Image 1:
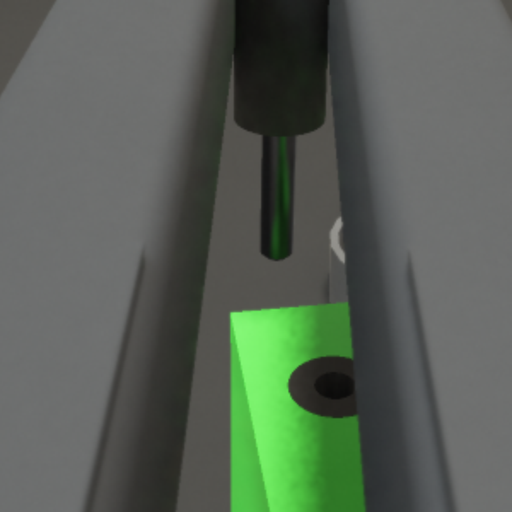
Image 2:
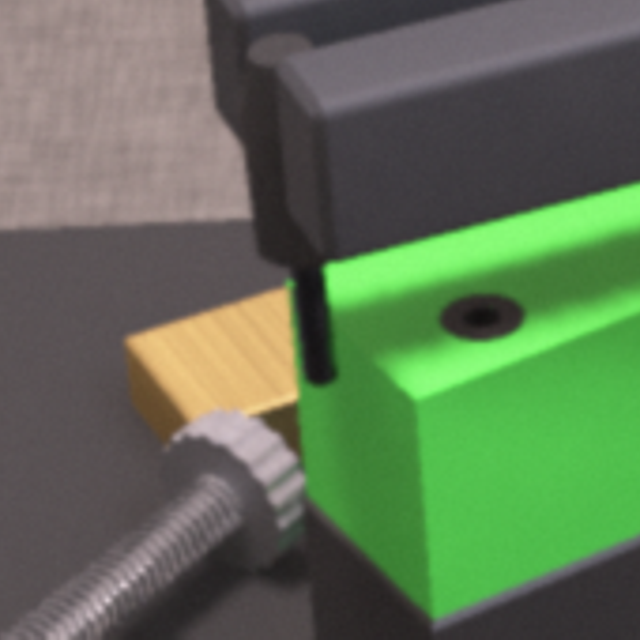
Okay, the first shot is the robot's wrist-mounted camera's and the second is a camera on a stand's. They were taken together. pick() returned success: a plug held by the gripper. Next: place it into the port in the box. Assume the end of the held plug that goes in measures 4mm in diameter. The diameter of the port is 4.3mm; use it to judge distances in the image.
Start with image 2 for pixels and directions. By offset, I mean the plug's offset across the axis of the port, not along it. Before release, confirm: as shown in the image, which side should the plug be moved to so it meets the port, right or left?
Right

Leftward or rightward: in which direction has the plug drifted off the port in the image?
Leftward

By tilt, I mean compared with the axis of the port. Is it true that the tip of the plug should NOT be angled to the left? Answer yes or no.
no

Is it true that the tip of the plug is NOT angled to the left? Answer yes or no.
yes

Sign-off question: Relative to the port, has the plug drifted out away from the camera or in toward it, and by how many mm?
In toward the camera, 13.0 mm

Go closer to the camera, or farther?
Farther.

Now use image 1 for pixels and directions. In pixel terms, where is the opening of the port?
(334, 385)

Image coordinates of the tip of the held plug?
(276, 254)

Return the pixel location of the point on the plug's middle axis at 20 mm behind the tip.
(279, 101)

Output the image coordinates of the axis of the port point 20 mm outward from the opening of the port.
(340, 215)

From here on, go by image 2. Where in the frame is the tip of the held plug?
(321, 380)

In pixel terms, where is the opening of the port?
(482, 317)

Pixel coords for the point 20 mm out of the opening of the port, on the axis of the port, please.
(471, 165)

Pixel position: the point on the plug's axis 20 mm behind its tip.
(302, 225)

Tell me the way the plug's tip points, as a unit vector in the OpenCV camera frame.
[0.13, 0.90, 0.41]

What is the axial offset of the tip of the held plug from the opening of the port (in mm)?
2.1

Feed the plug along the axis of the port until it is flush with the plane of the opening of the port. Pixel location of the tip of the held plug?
(322, 395)

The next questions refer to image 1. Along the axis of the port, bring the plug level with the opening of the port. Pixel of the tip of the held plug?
(276, 269)
